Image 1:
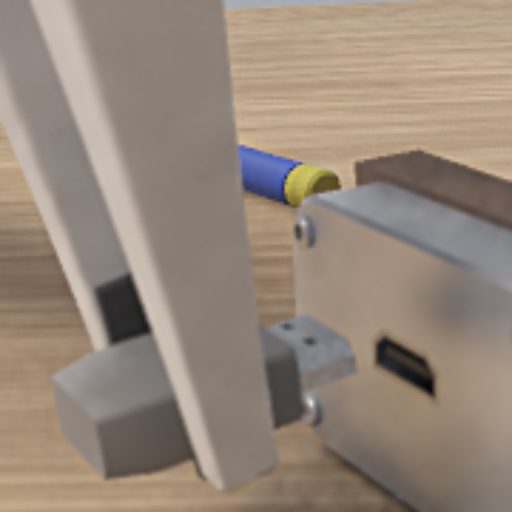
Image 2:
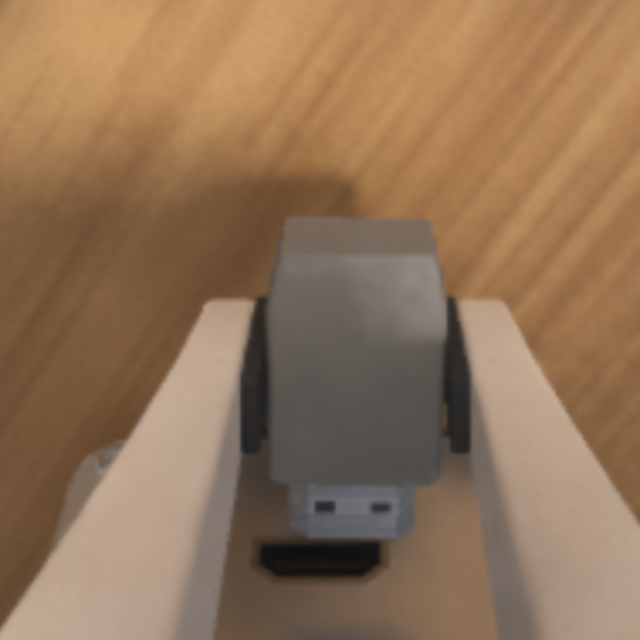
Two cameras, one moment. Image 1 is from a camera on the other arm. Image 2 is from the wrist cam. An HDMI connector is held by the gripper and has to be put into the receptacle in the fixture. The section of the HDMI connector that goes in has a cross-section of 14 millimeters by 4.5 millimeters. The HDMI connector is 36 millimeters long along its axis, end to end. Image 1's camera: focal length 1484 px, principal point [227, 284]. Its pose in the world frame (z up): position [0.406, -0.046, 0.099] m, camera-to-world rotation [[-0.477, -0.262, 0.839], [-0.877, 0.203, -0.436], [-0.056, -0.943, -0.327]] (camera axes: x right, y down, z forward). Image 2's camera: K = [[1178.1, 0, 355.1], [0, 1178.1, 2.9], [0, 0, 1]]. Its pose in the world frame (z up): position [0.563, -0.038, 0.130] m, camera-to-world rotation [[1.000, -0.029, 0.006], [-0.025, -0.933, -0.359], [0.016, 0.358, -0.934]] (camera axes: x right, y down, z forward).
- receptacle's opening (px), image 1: [404, 363]
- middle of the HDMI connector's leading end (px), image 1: [328, 340]
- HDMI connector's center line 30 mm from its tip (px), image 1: [120, 412]
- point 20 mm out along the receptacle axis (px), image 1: [272, 397]
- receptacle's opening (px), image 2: [320, 559]
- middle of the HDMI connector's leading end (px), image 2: [352, 526]
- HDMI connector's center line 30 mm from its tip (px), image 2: [356, 286]
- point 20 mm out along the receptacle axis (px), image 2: [320, 424]
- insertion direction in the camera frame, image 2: [-0.01, 0.93, 0.36]
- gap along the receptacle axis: 9.4 mm
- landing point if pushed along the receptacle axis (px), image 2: [351, 589]
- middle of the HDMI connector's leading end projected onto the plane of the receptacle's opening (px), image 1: [389, 325]
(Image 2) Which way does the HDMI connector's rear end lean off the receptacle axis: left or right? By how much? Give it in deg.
right, 1°
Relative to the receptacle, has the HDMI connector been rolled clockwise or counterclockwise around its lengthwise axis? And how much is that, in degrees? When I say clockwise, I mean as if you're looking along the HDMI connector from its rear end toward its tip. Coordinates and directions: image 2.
clockwise, 1°
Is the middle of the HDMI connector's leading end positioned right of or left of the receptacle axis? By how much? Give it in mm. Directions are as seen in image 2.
right, 3.7 mm
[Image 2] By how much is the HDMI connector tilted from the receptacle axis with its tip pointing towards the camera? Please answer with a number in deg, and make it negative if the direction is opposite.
6
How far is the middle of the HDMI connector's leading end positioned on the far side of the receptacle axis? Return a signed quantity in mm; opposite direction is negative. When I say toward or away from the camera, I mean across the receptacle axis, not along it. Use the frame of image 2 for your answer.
-4.3
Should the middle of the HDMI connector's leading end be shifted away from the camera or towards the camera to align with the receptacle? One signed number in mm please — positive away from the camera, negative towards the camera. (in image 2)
4.3
